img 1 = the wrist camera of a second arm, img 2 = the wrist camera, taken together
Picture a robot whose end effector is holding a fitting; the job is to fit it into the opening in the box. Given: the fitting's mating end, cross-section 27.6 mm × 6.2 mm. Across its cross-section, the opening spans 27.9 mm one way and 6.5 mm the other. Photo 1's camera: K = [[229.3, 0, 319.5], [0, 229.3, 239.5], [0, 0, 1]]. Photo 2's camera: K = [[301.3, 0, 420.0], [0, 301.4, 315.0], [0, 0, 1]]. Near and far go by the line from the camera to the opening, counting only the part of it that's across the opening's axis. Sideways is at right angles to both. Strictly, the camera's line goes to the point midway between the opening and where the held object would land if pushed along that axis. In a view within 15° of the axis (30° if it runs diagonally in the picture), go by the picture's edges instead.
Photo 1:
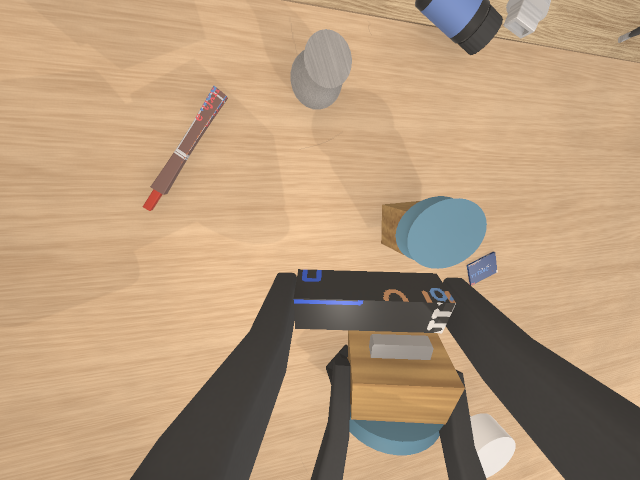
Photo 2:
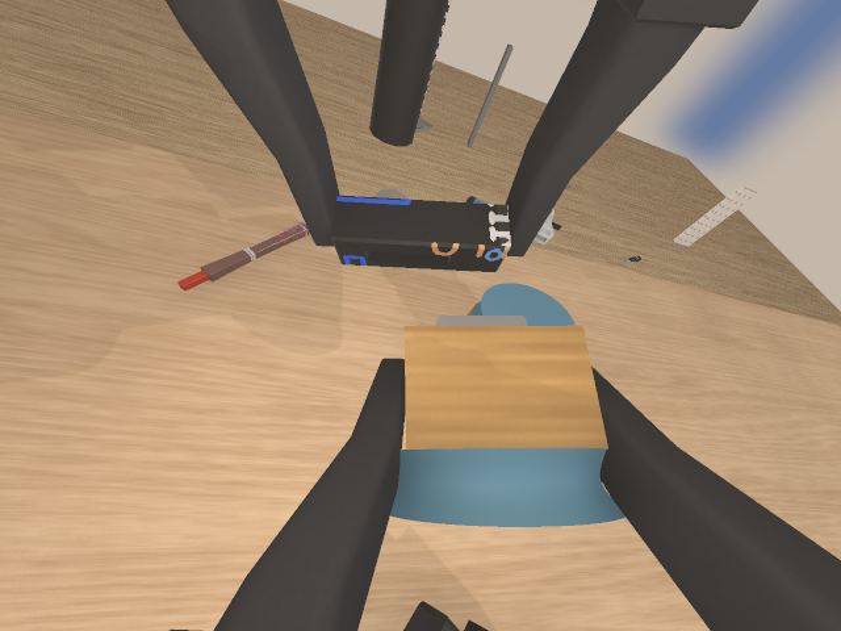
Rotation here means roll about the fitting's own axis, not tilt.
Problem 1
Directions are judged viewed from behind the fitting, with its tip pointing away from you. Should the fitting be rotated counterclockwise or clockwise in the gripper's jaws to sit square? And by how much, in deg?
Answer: 0 degrees
